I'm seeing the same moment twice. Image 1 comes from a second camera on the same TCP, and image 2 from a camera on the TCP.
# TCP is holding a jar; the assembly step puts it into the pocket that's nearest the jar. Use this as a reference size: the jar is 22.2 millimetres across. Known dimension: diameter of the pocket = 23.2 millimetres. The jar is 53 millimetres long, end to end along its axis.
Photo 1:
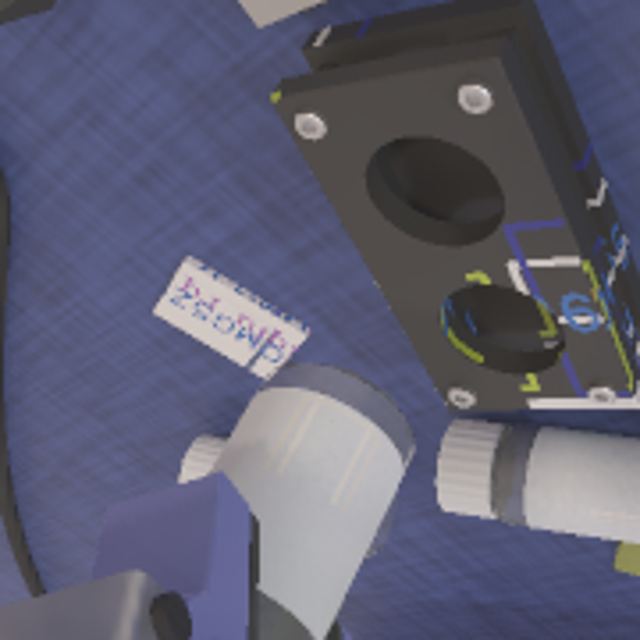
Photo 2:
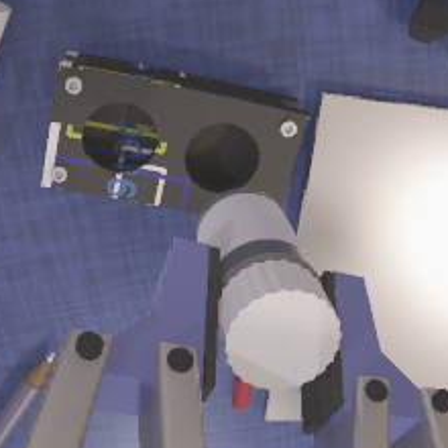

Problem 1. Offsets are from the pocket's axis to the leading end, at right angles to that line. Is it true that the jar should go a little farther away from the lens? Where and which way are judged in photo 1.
Yes
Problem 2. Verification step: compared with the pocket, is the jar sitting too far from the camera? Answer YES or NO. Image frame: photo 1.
NO
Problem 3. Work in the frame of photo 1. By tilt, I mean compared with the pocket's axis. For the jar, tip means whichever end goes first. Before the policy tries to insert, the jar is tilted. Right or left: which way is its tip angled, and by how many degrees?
Right, 3.7 degrees
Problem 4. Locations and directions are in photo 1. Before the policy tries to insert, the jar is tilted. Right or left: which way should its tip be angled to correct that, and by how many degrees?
Left, 3.7 degrees
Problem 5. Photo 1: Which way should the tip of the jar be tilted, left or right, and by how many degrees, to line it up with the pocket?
Left, 3.7 degrees
